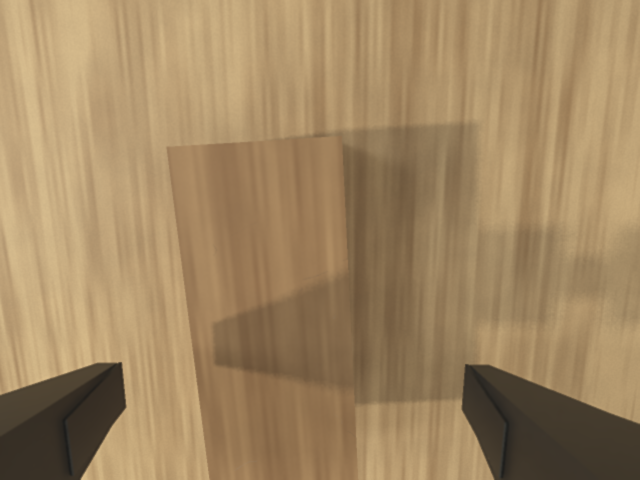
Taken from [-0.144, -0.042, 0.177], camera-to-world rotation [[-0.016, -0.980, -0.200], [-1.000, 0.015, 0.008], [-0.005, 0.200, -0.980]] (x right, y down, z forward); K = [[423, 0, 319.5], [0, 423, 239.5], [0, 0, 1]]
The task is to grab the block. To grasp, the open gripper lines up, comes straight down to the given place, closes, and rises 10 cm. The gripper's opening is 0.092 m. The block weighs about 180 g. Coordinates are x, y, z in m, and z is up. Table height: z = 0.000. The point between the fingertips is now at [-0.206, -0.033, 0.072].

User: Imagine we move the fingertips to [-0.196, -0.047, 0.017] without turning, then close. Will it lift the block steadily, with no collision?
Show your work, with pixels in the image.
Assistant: Open fingertips: [220, 288] and [452, 289]
Their height above the table: 0.017 m
Way in: a finger hits the block at [191, 301].
Answer: No

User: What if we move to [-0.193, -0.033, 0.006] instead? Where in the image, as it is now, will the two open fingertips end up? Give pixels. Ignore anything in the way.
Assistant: [192, 272] and [411, 273]

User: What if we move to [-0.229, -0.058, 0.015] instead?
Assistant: [252, 362] and [474, 363]

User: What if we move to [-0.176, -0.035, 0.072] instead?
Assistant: [118, 280] and [474, 282]

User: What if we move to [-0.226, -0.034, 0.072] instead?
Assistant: [135, 449] and [462, 451]

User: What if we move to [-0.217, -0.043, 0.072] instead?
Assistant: [163, 421] and [495, 423]

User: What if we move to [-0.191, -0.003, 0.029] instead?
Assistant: [91, 286] and [343, 287]
